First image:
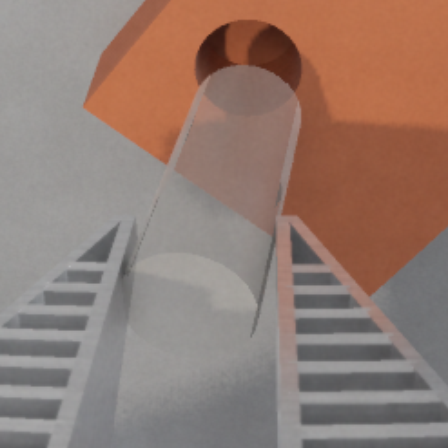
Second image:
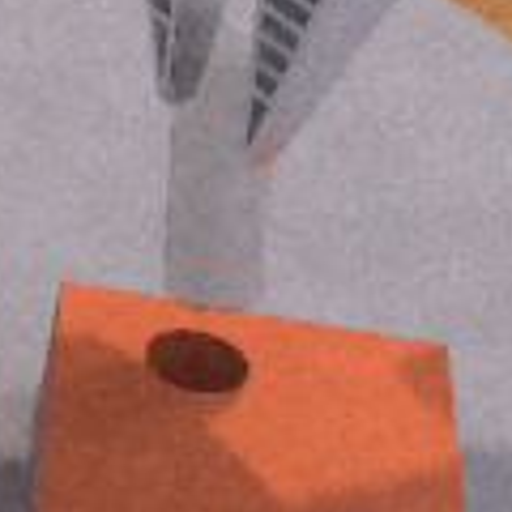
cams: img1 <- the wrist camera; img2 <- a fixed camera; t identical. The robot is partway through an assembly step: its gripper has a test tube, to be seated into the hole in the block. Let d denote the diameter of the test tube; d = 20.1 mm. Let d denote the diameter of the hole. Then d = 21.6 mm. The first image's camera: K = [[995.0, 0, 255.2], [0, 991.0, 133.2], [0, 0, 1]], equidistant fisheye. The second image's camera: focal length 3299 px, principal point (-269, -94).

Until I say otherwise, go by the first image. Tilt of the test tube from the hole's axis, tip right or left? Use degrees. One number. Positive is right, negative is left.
+8
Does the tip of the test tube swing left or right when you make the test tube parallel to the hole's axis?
Left
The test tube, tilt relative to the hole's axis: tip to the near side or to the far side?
Near side
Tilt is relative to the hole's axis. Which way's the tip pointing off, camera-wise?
Toward the camera.
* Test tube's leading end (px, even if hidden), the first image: (247, 110)
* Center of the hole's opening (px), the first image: (248, 68)
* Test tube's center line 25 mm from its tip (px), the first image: (224, 187)
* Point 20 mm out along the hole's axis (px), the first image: (246, 115)
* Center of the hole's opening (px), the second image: (196, 361)
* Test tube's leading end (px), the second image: (213, 289)
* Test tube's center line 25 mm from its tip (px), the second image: (220, 179)
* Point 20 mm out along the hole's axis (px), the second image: (214, 280)
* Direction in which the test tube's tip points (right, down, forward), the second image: [0.00, 0.92, 0.39]
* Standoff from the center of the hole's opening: 17.8 mm
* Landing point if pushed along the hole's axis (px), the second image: (197, 361)
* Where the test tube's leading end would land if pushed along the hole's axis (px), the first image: (249, 69)
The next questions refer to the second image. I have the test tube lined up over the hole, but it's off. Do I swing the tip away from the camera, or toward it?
Away from the camera.
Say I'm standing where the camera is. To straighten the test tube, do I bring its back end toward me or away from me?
Toward
